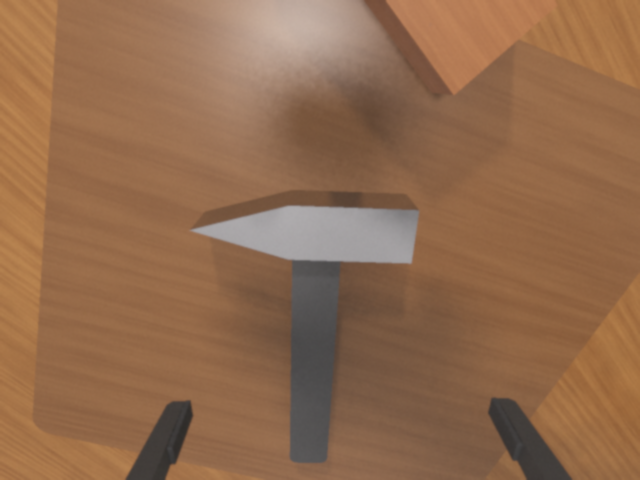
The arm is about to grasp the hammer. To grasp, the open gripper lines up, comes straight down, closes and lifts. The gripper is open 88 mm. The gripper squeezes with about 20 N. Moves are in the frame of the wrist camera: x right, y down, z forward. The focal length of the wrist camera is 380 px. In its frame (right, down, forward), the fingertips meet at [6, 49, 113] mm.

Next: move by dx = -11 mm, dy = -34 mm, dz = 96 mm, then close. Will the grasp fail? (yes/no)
no
